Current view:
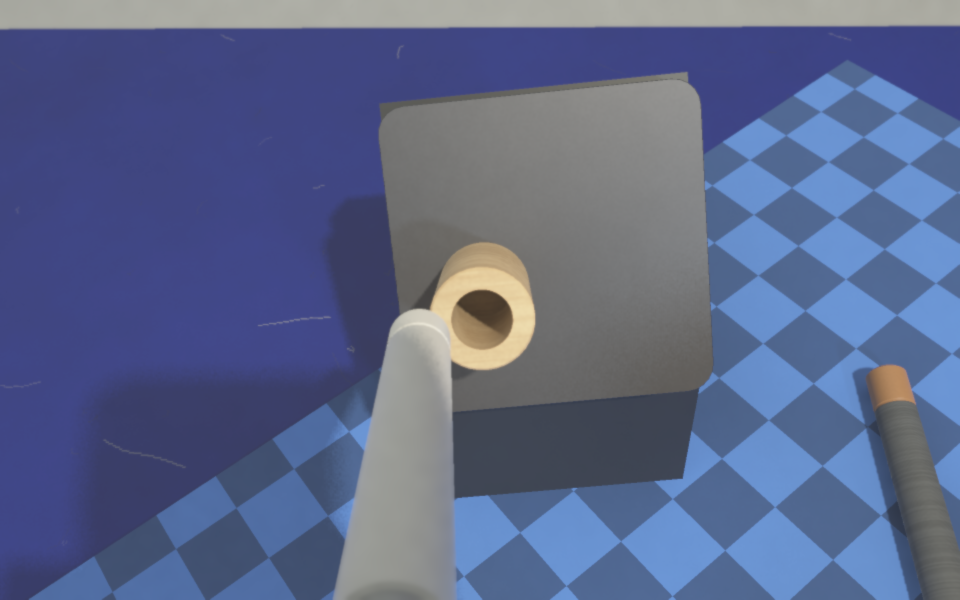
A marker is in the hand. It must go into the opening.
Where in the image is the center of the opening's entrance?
(482, 319)
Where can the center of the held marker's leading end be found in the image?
(419, 337)
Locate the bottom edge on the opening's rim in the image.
(482, 349)
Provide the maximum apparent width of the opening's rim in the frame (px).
62
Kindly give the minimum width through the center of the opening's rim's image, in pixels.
60
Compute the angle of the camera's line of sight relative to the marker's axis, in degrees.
16
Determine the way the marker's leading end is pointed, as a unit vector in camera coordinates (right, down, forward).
[-0.04, -0.24, 0.97]
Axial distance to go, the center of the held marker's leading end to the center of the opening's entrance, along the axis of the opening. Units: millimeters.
Can't tell exactly from nearly end-on: probably 1 to 20 mm. A side view would help.
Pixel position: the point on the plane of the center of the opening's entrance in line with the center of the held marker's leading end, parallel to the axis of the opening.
(423, 324)
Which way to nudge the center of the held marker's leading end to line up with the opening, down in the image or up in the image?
Up
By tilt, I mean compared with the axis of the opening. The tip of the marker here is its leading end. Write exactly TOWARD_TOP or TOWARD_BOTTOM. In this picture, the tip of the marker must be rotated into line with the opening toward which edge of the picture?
TOWARD_BOTTOM
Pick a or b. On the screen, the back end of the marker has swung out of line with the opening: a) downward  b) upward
a
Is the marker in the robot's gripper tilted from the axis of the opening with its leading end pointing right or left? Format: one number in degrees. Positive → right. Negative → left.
-3
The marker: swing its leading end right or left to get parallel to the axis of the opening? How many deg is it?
3° right
